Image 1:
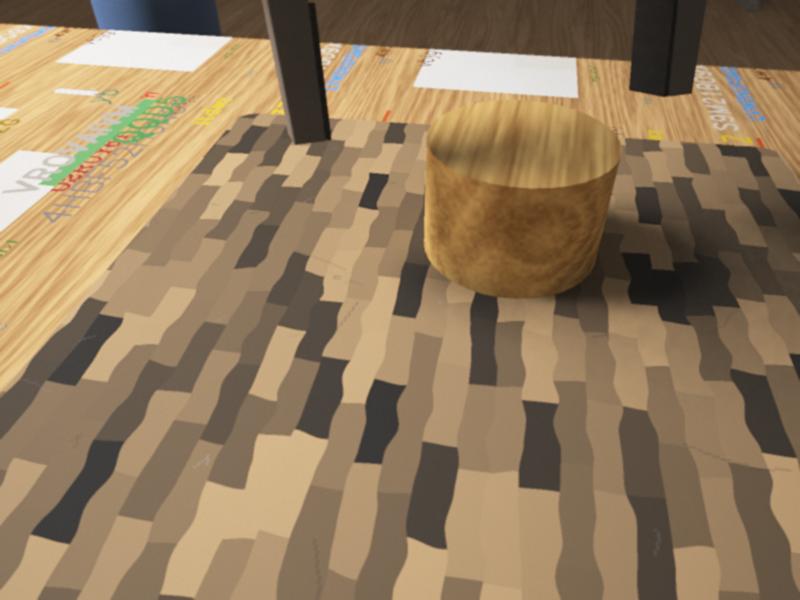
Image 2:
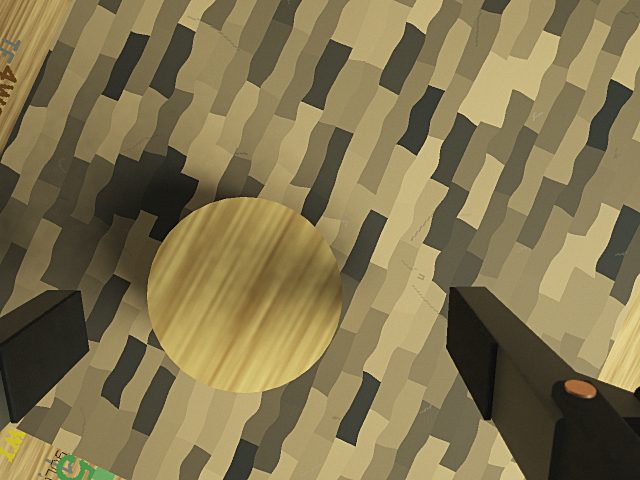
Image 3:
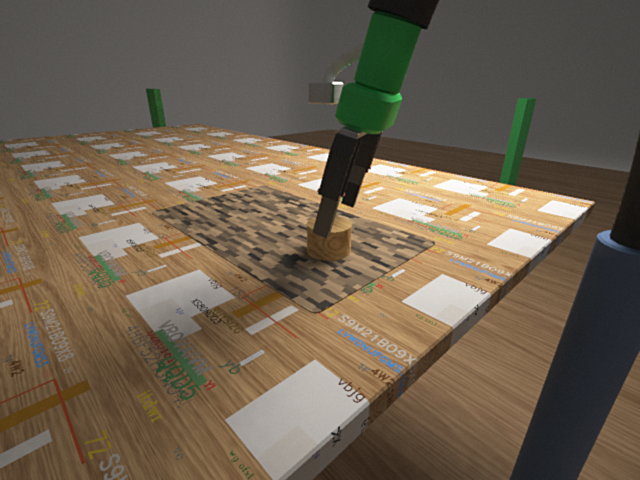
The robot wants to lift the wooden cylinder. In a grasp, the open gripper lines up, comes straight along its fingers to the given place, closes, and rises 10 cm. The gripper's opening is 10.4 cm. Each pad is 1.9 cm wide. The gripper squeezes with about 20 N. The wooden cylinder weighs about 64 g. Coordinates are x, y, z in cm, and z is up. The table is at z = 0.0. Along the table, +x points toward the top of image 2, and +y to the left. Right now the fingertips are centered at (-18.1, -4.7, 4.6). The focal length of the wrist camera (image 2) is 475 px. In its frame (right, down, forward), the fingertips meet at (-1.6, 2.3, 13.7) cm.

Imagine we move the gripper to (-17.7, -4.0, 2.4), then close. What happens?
It's held firmly, and lifts cleanly.

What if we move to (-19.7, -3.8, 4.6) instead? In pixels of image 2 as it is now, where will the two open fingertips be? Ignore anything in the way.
(54, 377) and (415, 374)

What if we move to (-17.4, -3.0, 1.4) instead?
(82, 287) and (375, 284)

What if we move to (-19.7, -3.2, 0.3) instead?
(102, 343) and (376, 341)
